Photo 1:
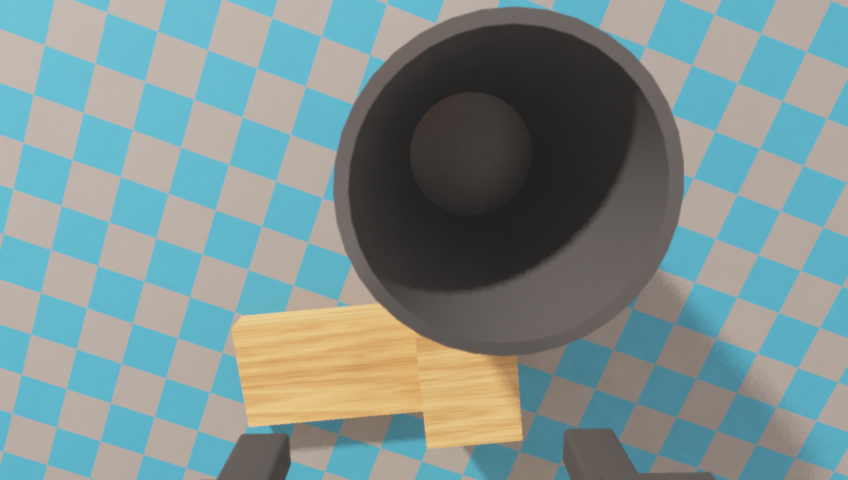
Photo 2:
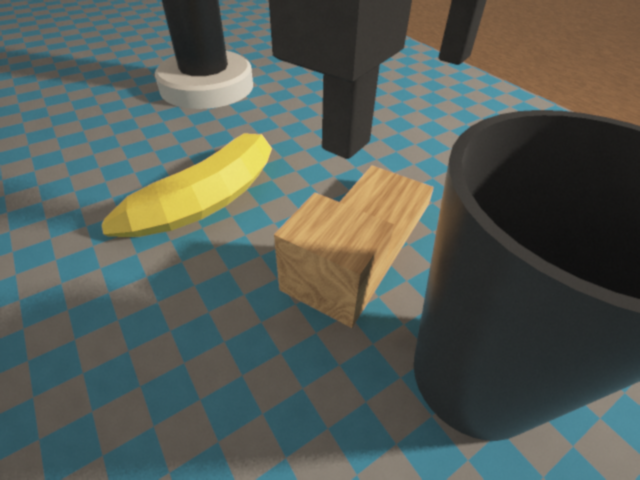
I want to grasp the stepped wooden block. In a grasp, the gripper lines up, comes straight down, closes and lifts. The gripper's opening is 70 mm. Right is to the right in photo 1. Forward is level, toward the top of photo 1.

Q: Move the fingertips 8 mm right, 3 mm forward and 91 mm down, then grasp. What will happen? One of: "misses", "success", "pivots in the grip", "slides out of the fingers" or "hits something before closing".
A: success
